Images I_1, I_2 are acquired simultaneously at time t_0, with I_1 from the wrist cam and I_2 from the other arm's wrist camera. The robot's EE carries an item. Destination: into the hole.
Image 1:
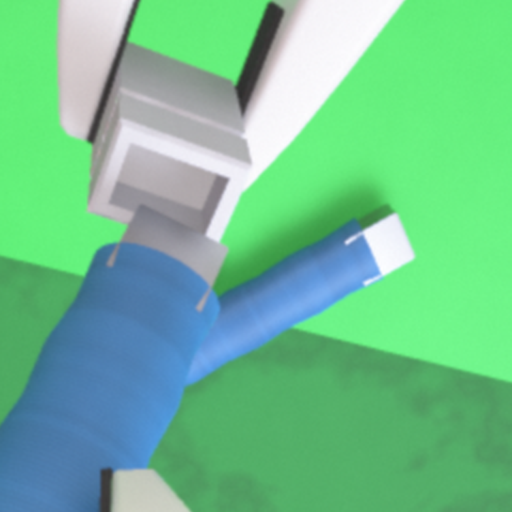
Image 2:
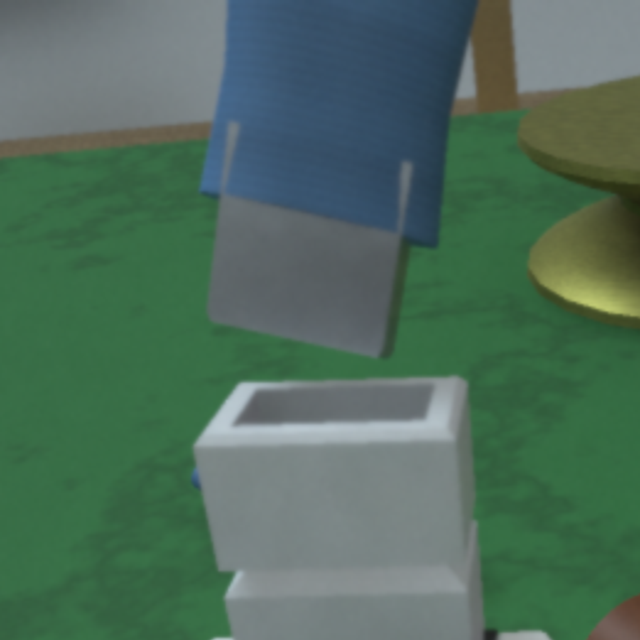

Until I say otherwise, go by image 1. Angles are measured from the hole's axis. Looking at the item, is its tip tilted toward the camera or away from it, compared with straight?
toward
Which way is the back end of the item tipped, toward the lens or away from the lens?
Away from the lens
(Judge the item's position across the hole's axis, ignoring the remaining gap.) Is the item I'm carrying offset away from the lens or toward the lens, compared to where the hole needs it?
It's offset away from the lens.
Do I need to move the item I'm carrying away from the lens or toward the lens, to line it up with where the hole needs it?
I need to move it toward the lens.
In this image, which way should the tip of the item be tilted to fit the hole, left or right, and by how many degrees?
Left, 20 degrees
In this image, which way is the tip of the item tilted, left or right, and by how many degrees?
Right, 20 degrees
